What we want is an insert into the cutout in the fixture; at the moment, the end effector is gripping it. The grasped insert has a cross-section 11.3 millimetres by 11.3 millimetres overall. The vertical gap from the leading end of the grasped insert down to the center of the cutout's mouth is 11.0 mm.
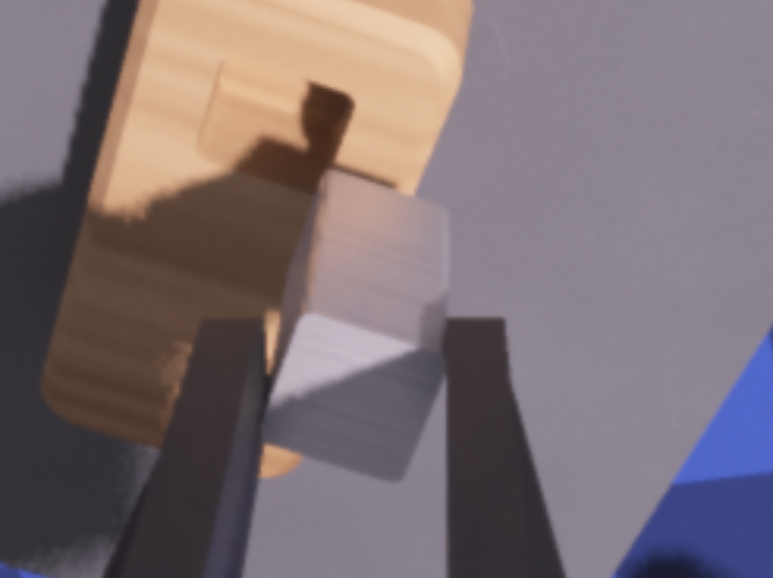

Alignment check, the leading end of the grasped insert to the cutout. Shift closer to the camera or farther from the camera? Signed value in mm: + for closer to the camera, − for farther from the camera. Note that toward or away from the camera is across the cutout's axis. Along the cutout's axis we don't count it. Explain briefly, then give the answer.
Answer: Tip at [367, 244], cutout at [274, 127]
Gap along the axis ≈ 11.0 mm
Pushed straight in, it lands at [383, 167]
Its miss has a component of 11.8 px farther from the camera
Scale that way ≈ 8.65 px/mm
Offset = 11.8 / 8.65 = 1.4 mm
=> 1.4

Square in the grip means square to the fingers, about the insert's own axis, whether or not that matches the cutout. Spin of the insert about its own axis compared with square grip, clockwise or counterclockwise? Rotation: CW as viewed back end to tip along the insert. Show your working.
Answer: Across its tip, its midline runs from [305, 224] to [428, 264]
Square in the fingers, that would run from [301, 244] to [432, 244]
So it's rolled about 20° clockwise
=> Clockwise

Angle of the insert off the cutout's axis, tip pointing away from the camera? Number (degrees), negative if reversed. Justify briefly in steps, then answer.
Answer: If it were straight, the insert would be seen about 41° from end-on
It's seen about 24° from end-on
Its back end leans 41 - 24 = 17° closer to the camera, so its tip points farther from the camera
=> 17

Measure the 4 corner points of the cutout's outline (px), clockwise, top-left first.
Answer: [224, 51], [359, 96], [321, 198], [192, 156]

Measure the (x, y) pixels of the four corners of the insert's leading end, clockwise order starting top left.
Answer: [325, 167], [450, 208], [406, 319], [285, 280]

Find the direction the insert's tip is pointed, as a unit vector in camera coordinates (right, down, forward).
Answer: [0.00, -0.41, 0.91]
